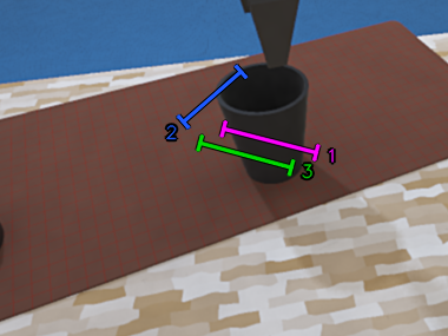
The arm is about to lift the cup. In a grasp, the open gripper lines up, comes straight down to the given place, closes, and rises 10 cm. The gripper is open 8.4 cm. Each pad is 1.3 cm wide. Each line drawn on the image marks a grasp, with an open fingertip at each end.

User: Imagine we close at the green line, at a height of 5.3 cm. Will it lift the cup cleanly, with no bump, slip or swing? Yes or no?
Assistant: No
